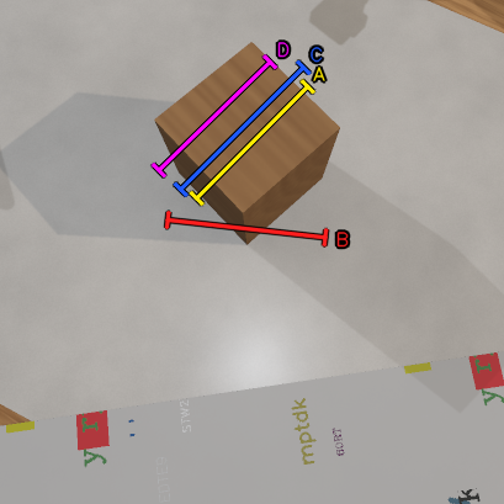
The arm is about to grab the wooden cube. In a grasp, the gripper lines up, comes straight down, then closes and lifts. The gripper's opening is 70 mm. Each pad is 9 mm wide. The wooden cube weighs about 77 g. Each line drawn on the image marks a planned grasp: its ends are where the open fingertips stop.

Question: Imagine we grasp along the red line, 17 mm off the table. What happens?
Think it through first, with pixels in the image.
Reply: Open fingertips: (167, 219) and (325, 237)
Way in: clear.
The fingers overlap it by 33 mm from their tips.
They meet a corner or a slope.
That's too steep for friction to hold.
Answer: It slips out as the fingers close.
